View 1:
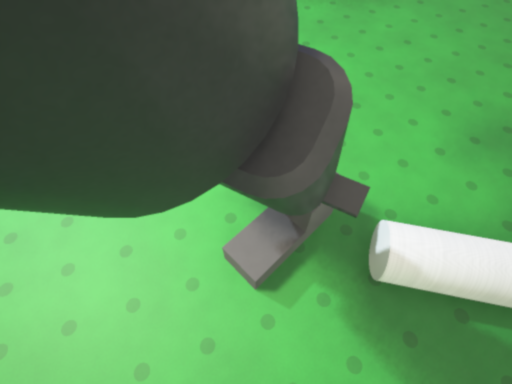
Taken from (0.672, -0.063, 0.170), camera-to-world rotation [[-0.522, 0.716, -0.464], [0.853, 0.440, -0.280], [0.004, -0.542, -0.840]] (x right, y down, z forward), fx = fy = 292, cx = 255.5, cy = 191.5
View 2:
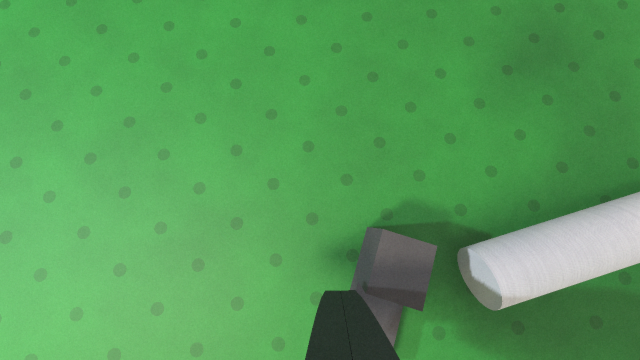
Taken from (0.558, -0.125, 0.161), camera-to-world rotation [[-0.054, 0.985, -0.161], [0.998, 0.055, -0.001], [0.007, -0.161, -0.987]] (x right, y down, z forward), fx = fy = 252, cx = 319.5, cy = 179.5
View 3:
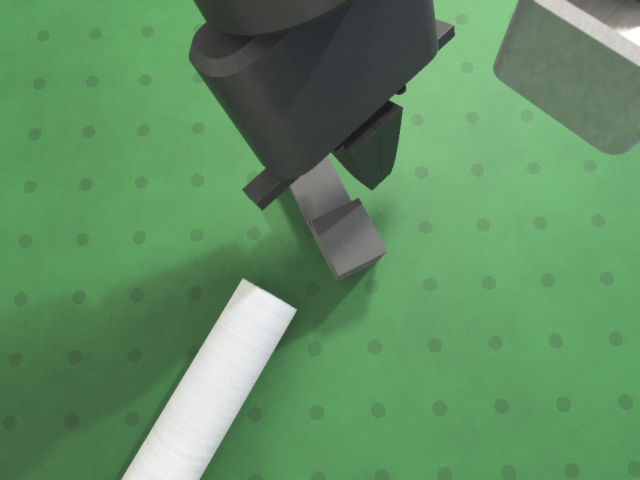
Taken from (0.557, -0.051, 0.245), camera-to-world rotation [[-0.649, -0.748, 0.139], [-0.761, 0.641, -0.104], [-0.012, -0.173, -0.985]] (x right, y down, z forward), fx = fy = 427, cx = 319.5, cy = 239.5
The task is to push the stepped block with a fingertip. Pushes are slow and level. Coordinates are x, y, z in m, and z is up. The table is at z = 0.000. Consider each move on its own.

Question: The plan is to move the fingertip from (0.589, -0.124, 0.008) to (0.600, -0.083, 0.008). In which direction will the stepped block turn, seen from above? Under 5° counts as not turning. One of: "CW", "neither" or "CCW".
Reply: CCW

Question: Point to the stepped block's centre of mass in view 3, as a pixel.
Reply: (335, 223)

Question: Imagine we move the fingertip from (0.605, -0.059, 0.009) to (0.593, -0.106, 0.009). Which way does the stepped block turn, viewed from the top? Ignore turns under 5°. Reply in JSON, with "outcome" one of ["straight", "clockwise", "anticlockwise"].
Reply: {"outcome": "clockwise"}

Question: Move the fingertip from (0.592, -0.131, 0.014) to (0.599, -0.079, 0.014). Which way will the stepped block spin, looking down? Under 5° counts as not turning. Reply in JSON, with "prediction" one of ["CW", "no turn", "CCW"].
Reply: {"prediction": "CCW"}

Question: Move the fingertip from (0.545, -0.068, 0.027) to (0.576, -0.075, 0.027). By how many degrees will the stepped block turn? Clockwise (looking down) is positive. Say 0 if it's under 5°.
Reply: 6

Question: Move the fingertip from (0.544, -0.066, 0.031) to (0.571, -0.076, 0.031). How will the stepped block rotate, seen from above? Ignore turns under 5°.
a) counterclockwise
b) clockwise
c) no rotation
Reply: c

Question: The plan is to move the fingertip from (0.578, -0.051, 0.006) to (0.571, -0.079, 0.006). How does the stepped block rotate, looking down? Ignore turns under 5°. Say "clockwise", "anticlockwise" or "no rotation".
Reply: anticlockwise
